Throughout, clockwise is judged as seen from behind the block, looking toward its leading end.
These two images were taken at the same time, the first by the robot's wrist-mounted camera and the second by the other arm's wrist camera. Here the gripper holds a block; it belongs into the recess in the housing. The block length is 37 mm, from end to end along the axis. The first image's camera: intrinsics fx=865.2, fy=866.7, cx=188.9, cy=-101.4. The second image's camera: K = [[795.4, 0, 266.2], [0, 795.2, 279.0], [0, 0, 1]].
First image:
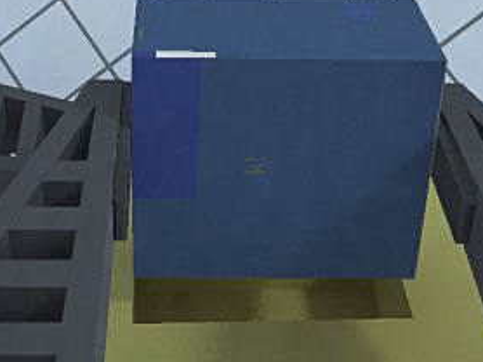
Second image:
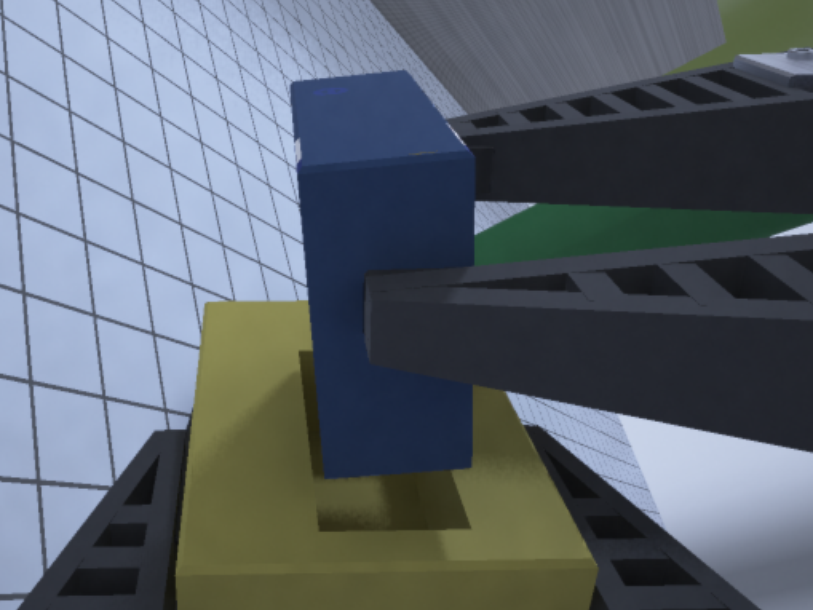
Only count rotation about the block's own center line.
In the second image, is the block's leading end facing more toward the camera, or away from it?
away
